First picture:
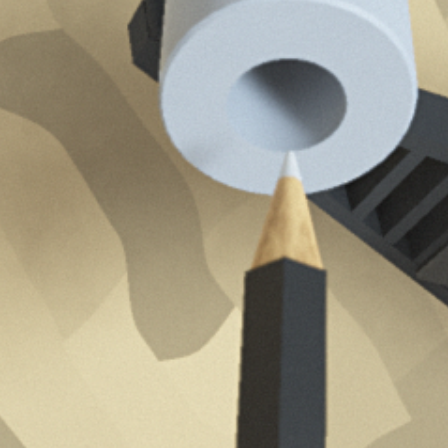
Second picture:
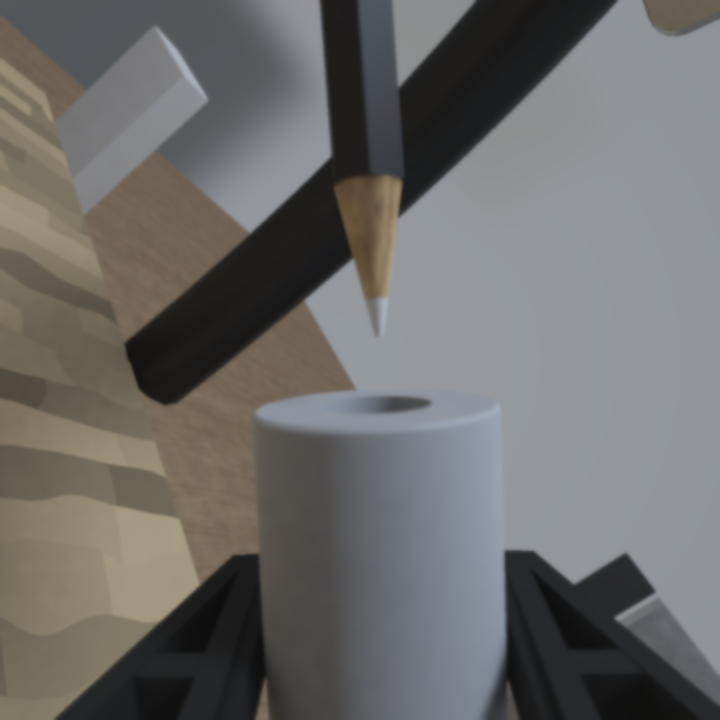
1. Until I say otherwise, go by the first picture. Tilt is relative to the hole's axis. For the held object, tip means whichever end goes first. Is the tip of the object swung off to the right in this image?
Yes.

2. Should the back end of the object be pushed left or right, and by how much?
Right, 2°

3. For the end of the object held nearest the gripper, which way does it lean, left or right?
left

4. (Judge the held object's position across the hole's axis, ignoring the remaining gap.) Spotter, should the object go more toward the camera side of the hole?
No

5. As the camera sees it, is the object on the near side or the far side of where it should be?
the near side

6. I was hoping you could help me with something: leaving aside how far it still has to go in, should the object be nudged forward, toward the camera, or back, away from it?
back
